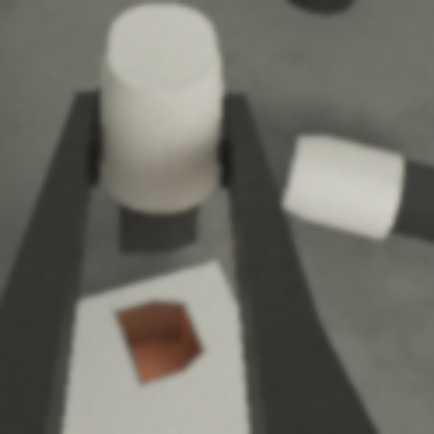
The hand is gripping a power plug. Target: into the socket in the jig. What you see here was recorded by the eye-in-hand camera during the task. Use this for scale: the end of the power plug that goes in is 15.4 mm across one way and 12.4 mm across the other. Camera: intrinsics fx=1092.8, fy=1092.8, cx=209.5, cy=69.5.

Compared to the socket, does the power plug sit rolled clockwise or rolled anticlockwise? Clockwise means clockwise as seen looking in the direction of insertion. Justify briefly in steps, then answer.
Across its tip, its midline runs from (120, 216) to (196, 217)
Matched to the socket, that would run from (122, 226) to (194, 207)
So it's rolled about 20° clockwise
Final answer: clockwise

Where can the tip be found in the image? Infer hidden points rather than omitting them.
(158, 217)

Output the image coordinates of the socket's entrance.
(161, 337)

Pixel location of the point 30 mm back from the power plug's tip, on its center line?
(161, 88)

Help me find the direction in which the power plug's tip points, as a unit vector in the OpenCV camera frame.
[-0.05, 0.72, 0.70]

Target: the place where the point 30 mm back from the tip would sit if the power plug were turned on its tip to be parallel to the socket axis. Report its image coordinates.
(160, 89)

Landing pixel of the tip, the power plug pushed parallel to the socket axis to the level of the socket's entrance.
(157, 326)
